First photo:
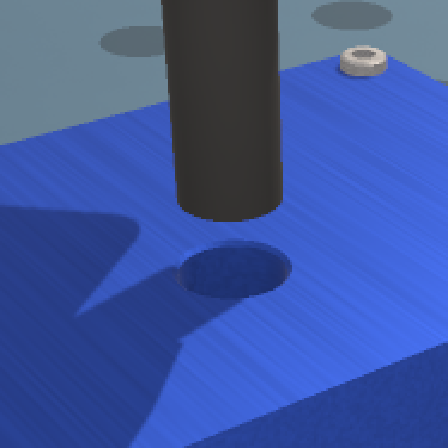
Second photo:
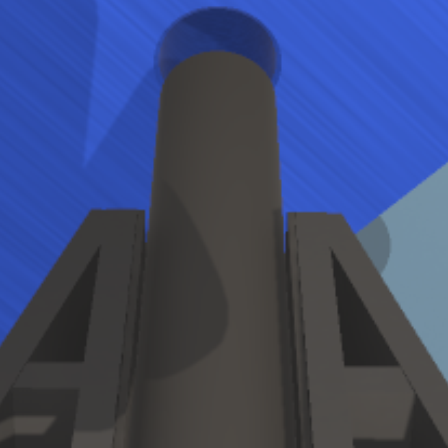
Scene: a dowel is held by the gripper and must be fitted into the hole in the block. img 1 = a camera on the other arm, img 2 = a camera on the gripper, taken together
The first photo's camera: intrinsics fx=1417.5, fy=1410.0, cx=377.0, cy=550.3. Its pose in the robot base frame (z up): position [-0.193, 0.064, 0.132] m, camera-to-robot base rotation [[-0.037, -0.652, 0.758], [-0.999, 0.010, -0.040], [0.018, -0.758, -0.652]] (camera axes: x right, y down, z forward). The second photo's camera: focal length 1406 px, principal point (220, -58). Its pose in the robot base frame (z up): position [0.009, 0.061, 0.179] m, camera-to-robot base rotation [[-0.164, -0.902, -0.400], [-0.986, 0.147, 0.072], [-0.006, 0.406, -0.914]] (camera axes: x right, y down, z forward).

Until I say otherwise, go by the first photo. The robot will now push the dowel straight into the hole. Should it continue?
Yes. It's lined up and straight, so push it straight in.
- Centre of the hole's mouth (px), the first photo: (232, 268)
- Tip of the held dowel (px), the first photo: (230, 197)
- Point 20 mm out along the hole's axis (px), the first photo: (222, 86)
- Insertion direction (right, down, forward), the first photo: [-0.02, 0.76, 0.65]
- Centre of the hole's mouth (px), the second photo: (217, 63)
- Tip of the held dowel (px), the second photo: (217, 102)
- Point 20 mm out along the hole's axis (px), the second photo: (215, 176)
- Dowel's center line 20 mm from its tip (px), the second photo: (215, 229)
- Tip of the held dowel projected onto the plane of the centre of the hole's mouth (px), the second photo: (218, 60)
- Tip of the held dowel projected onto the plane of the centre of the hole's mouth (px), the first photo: (233, 266)
